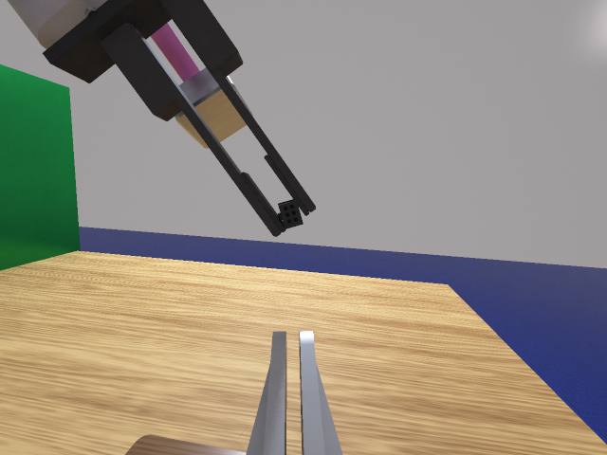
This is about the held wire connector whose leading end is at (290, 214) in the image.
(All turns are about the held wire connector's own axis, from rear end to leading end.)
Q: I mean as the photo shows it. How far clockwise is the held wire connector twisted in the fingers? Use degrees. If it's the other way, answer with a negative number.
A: 20
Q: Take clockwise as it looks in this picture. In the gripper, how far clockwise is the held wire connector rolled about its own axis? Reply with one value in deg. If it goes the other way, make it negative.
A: 20
